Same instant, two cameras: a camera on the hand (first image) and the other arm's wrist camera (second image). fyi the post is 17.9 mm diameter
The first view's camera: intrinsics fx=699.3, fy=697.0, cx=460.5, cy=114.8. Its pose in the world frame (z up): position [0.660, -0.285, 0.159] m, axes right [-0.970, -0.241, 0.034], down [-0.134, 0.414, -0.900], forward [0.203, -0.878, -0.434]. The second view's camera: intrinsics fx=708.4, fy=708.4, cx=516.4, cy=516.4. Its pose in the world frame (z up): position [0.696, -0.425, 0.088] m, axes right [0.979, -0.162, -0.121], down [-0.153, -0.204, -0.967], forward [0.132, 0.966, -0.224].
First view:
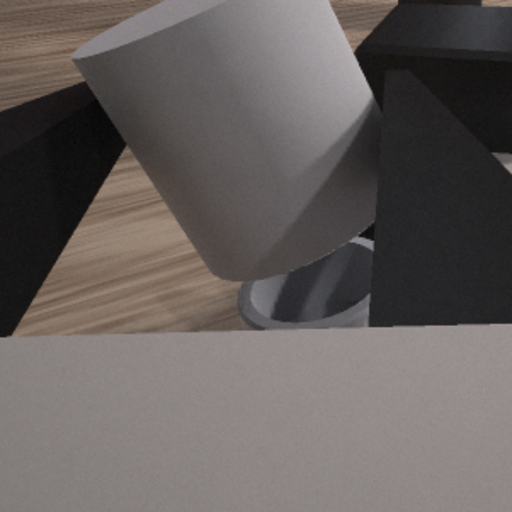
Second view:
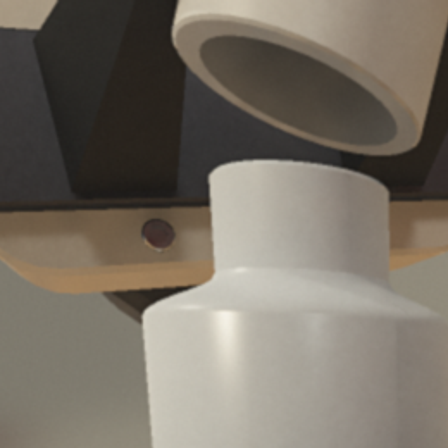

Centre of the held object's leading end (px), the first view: [308, 209]
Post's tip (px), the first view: [317, 278]
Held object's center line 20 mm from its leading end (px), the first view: [220, 50]
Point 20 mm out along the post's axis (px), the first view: [279, 116]
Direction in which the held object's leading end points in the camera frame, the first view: [0.36, 0.85, 0.39]
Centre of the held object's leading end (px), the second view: [302, 97]
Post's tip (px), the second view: [301, 184]
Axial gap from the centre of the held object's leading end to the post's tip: 7.5 mm
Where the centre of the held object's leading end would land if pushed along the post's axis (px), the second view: [305, 178]
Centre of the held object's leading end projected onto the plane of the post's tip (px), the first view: [320, 264]
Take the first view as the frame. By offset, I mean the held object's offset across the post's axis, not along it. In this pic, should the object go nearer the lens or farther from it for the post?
Nearer
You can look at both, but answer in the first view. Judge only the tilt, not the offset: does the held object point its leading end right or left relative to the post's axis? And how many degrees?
Right, 14°
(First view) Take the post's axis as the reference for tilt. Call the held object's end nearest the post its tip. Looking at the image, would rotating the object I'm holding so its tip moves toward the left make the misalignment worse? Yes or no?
No
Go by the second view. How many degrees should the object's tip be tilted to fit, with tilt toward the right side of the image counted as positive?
15°
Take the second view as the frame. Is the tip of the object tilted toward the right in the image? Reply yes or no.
no
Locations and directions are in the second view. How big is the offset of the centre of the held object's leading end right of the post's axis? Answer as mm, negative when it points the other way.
0.4
